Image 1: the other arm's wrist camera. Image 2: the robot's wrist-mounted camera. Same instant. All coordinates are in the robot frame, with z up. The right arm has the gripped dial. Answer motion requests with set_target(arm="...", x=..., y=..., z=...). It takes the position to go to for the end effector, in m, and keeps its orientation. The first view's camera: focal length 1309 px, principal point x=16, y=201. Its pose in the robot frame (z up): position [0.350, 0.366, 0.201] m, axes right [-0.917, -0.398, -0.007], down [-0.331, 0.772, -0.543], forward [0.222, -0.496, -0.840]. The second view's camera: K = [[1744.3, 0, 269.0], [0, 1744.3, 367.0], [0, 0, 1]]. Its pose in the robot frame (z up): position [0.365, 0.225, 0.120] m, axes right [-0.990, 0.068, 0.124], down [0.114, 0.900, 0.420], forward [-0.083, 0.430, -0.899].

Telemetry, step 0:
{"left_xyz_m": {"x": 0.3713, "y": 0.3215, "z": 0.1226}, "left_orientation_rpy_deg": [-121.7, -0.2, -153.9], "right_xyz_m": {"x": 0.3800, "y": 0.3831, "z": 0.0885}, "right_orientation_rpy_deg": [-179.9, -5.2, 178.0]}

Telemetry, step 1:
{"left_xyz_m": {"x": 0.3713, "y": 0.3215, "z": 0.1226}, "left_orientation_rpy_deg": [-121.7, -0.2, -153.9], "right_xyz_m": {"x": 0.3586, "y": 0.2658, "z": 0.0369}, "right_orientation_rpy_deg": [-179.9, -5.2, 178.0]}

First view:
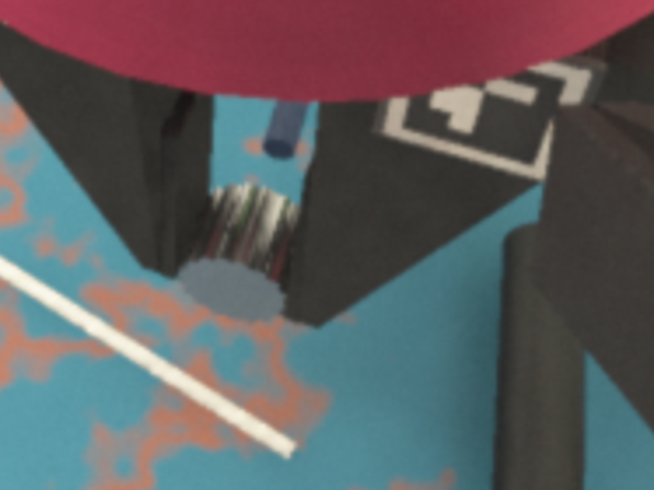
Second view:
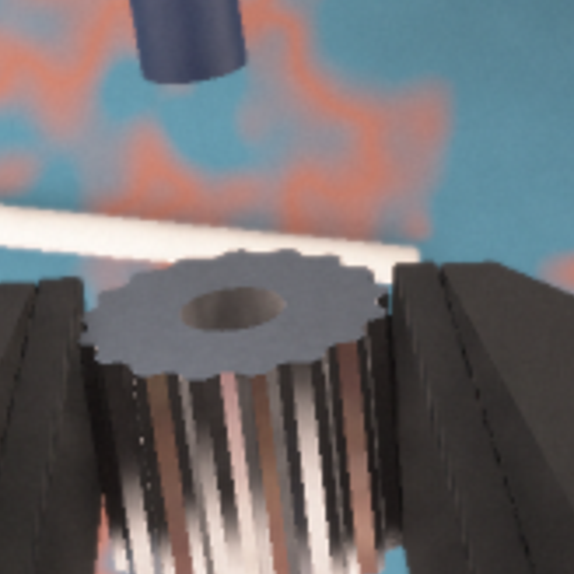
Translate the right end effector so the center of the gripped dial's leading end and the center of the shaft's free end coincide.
set_target(arm="right", x=0.3594, y=0.2532, z=0.0370)
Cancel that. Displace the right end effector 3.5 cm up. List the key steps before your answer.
Now at {"x": 0.3586, "y": 0.2658, "z": 0.0369}
Move by {"x": 0.0000, "y": 0.0000, "z": 0.0350}
x: 0.3586 + 0.0000 = 0.3586
y: 0.2658 + 0.0000 = 0.2658
z: 0.0369 + 0.0350 = 0.0719
Answer: set_target(arm="right", x=0.3586, y=0.2658, z=0.0719)
